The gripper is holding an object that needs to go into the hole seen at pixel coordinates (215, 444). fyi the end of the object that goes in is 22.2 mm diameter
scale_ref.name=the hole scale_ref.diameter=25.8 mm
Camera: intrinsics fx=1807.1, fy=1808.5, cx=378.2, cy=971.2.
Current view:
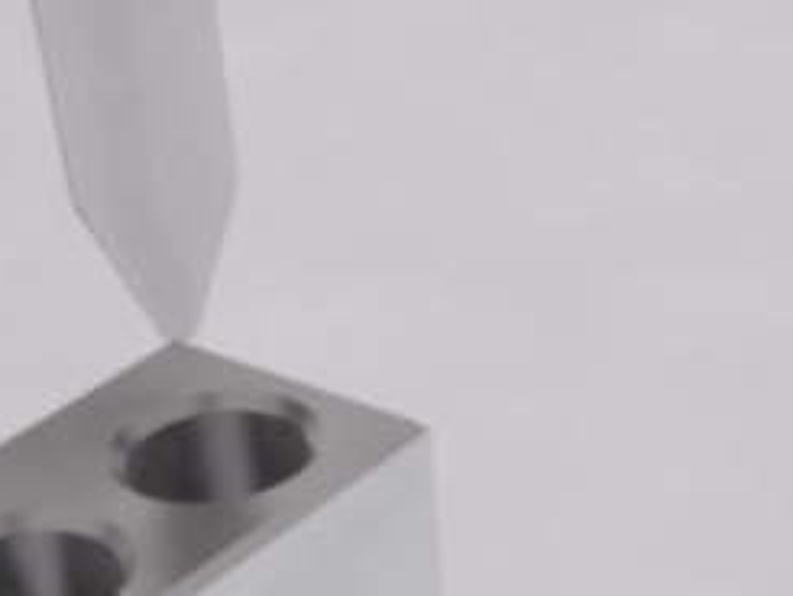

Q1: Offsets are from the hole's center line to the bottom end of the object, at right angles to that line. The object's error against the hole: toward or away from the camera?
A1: Away
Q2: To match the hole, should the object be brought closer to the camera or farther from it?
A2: Closer
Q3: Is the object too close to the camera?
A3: No.
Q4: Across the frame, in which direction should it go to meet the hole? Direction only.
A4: right
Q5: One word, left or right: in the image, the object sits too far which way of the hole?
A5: left
